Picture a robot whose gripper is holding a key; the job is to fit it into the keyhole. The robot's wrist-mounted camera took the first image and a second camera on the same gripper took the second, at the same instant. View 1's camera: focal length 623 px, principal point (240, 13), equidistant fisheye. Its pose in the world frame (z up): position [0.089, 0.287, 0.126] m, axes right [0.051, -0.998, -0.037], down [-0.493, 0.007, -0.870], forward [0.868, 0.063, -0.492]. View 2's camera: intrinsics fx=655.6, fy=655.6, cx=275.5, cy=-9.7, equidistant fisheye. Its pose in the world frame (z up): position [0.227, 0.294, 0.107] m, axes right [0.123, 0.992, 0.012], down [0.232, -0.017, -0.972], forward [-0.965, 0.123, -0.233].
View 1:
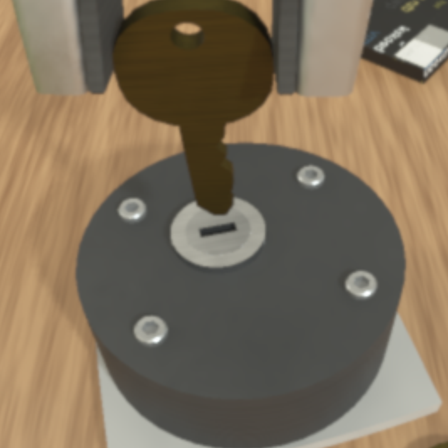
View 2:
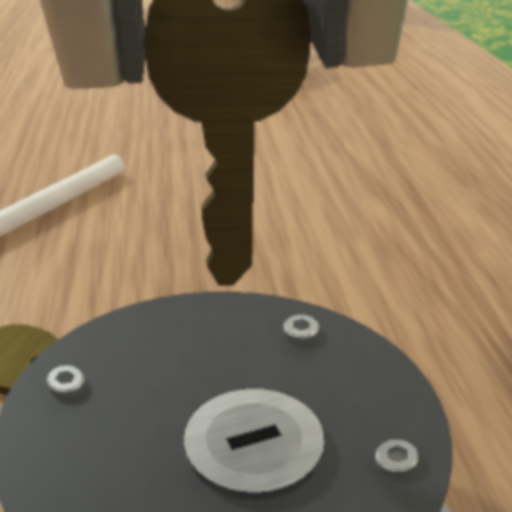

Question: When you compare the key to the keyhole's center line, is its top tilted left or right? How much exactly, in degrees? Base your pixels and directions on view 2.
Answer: 1 degree right
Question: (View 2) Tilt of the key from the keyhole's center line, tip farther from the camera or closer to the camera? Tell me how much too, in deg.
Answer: 9 degrees closer
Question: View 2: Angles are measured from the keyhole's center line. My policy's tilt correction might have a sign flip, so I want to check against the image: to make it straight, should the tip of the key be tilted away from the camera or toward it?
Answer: The tip should be tilted away from the camera.
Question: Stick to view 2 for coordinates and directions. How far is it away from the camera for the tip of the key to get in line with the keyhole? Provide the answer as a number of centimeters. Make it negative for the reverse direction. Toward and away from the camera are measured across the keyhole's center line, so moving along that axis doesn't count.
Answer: -1.19
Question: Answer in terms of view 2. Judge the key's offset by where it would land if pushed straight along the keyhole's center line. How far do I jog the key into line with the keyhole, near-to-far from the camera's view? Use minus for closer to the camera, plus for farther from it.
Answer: -11.9 mm
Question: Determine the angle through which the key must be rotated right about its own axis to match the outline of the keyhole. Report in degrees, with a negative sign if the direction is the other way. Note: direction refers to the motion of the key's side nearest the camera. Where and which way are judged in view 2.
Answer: 13
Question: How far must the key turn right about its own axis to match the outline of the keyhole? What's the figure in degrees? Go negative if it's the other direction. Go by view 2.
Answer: 13
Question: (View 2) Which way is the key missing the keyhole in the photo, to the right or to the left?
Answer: It's missing it to the left.
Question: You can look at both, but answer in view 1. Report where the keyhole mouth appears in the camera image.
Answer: (217, 229)
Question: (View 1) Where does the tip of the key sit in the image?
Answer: (220, 210)
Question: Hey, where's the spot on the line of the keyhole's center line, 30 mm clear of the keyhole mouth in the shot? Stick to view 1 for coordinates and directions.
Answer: (207, 111)
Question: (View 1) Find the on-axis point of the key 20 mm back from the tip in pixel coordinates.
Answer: (205, 130)
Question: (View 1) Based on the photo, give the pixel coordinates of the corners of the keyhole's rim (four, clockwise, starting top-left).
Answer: (198, 228), (234, 221), (237, 230), (200, 237)
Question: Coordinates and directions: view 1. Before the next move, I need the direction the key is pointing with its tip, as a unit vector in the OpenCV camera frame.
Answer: [0.08, 0.78, 0.62]
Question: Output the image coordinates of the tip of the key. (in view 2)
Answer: (225, 282)
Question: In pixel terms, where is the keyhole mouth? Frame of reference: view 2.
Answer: (254, 437)
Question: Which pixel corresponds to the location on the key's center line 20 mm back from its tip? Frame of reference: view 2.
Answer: (226, 141)
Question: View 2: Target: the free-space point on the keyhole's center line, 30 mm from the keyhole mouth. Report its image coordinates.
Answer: (252, 272)
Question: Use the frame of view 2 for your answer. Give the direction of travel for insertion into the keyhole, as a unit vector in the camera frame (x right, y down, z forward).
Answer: [-0.01, 0.97, 0.23]
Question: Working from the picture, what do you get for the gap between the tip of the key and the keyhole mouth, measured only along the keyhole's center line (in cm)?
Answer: 1.90
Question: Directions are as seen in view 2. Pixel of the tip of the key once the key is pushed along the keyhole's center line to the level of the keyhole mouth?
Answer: (229, 377)
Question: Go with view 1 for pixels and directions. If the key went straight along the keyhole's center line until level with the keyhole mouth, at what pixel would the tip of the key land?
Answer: (226, 278)
